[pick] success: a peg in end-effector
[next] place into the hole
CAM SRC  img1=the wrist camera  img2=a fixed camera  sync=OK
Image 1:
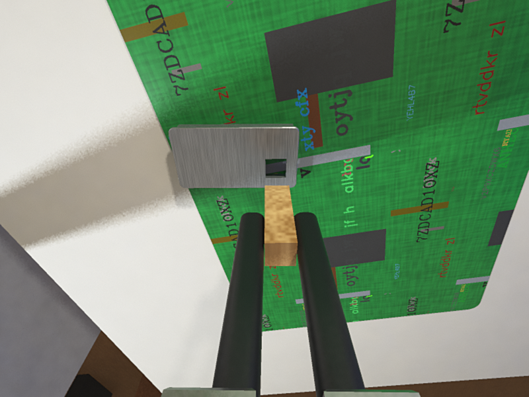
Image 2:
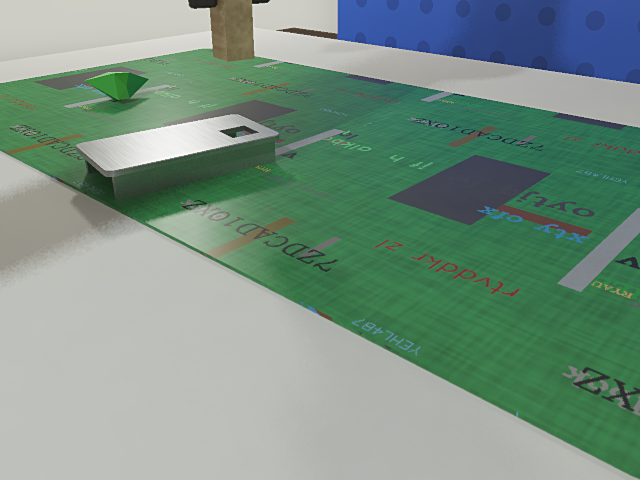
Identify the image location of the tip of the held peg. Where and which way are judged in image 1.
[276, 195]
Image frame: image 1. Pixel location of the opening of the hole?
[275, 168]
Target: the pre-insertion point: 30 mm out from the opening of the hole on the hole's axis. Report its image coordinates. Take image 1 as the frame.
[276, 189]
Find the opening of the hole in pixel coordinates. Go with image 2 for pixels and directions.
[238, 131]
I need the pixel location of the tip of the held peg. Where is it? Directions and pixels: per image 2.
[233, 57]
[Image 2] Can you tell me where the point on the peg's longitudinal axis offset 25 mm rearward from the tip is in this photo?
[230, 3]
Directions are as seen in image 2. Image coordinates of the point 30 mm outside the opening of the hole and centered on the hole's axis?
[234, 72]
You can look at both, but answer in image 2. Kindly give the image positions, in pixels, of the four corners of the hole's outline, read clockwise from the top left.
[218, 130], [244, 125], [259, 132], [232, 138]
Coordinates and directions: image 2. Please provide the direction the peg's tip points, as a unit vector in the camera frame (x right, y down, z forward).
[0.00, 0.89, 0.45]
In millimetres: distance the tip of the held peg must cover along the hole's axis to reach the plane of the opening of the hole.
37 mm
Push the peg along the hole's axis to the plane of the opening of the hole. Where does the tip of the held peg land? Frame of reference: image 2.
[238, 131]
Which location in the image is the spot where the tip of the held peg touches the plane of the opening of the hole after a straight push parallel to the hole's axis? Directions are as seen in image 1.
[275, 169]
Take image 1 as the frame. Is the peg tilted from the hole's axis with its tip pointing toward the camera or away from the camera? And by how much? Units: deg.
toward, 0.1 deg
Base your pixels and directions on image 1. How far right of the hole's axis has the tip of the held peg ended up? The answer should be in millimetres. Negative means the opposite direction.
0
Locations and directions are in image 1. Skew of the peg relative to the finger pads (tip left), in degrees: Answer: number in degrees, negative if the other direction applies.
0.6
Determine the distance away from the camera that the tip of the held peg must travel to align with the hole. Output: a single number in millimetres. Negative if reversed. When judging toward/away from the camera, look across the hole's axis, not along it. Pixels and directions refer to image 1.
0
